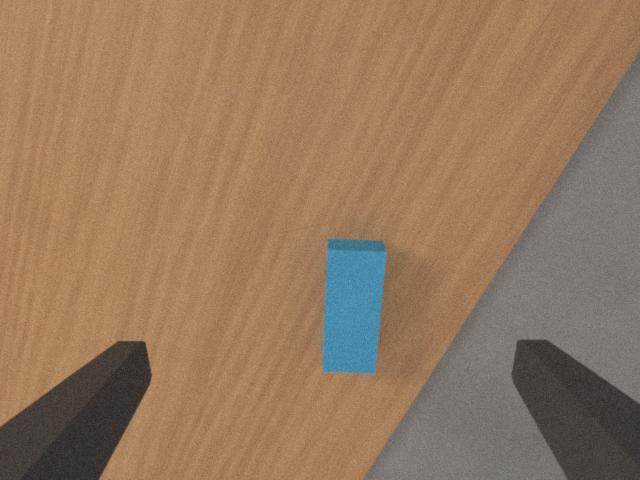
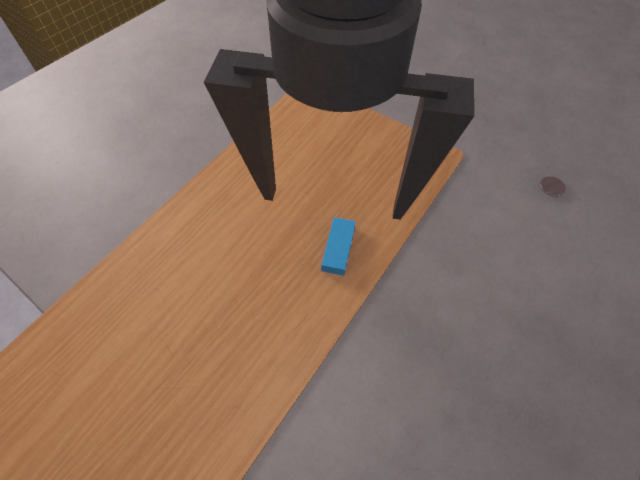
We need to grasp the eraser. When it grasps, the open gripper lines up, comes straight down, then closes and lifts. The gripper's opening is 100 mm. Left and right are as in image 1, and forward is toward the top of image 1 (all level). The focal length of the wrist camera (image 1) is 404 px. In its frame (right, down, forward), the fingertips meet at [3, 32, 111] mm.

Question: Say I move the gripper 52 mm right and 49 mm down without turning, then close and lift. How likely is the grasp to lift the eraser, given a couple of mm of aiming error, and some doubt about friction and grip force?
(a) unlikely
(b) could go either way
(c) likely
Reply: a
